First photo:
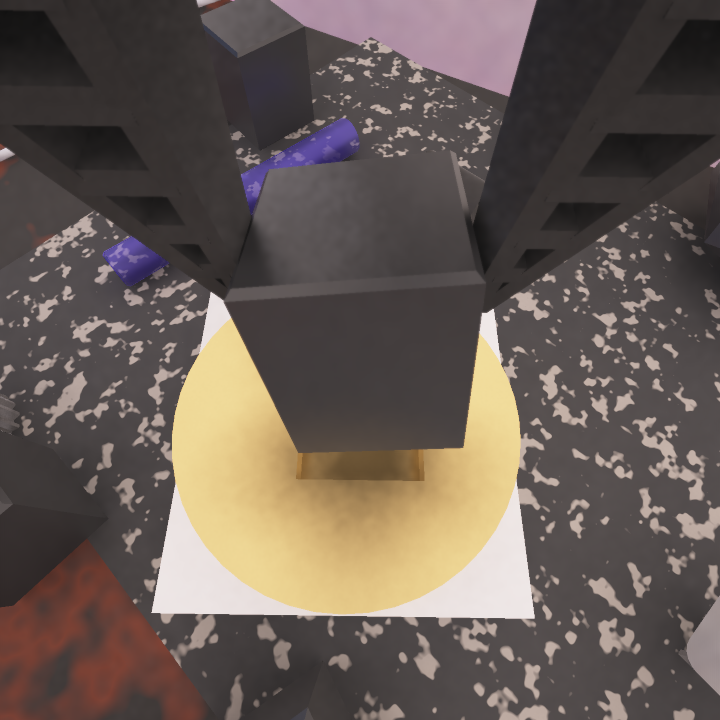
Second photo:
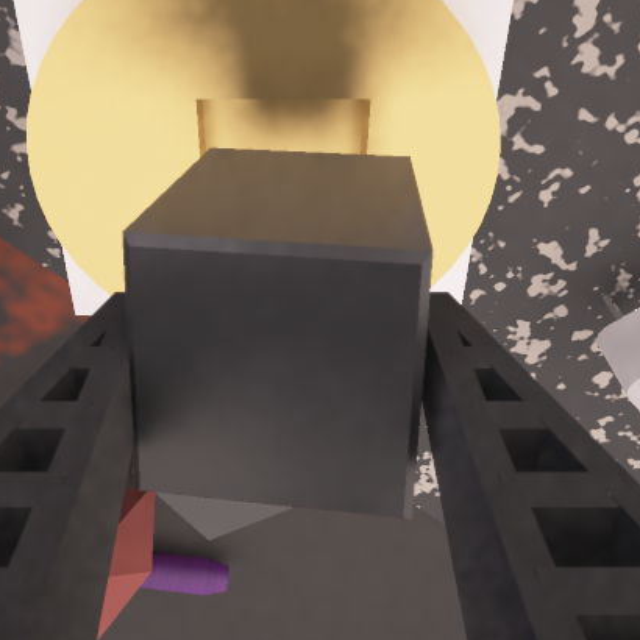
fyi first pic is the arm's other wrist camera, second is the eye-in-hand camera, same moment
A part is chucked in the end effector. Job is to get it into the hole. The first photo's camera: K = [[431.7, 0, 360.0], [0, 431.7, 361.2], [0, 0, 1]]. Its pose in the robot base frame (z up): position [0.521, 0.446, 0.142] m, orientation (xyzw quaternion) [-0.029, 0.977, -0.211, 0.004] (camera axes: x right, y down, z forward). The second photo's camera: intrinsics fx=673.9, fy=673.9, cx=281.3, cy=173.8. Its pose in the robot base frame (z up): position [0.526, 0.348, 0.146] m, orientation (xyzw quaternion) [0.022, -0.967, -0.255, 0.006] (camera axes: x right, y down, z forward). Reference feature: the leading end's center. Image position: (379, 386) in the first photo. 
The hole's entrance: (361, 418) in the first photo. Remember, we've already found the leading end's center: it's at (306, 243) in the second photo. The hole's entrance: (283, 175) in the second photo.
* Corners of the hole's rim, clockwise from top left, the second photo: (196, 99), (370, 99), (360, 242), (205, 242)
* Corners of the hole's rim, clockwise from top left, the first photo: (304, 361), (419, 363), (424, 481), (295, 479)
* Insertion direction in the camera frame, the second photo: [0.00, -0.49, 0.87]
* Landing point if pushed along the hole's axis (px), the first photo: (375, 417)
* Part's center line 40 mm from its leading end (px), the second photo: (273, 373)
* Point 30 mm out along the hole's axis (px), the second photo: (283, 270)
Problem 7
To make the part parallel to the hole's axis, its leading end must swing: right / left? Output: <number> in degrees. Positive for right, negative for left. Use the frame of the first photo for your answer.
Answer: -8
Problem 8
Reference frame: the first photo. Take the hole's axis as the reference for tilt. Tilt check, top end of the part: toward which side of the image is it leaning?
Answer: Left
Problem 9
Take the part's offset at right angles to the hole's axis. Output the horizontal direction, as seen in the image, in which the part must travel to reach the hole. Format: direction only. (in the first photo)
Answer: left
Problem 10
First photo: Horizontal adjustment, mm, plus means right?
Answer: -4 mm
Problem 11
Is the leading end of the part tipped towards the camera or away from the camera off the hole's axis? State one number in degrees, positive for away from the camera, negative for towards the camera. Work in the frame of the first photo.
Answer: -14
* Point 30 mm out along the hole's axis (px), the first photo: (362, 374)
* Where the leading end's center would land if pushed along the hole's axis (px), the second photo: (302, 174)
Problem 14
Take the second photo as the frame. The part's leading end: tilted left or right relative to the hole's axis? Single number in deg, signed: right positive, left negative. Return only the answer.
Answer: 7
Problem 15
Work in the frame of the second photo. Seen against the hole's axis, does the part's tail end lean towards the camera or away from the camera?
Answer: Towards
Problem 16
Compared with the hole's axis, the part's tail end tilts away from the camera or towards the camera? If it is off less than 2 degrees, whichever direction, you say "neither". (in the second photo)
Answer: Towards
